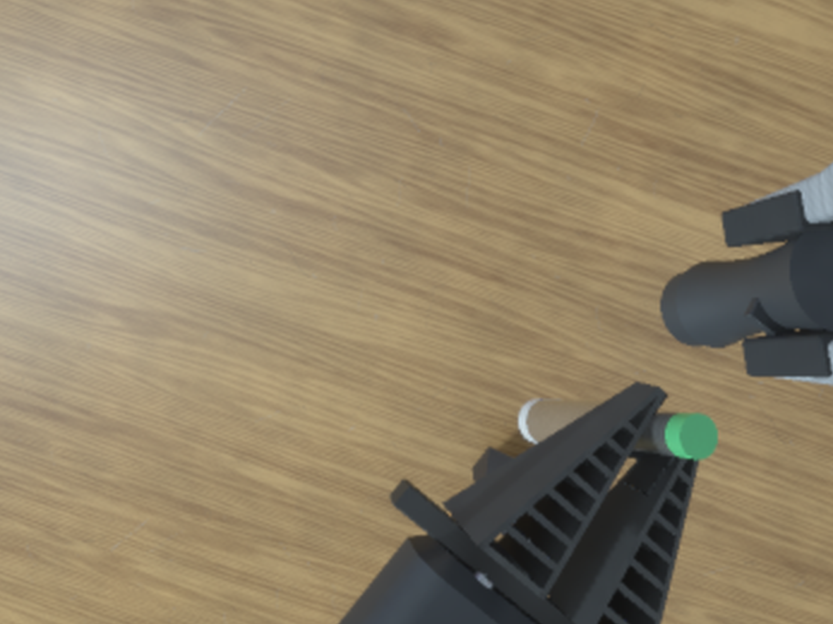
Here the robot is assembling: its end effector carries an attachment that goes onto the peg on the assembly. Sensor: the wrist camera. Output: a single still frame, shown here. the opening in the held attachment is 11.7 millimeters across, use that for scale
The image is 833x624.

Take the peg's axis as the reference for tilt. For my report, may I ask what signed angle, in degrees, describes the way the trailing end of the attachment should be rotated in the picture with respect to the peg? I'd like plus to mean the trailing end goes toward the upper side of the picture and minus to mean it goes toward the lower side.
-1.7°
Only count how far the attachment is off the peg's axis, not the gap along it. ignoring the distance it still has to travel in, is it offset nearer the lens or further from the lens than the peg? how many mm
nearer the lens, 13.9 mm
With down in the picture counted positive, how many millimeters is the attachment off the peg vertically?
-28.5 mm
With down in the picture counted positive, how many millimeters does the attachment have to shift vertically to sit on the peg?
28.5 mm
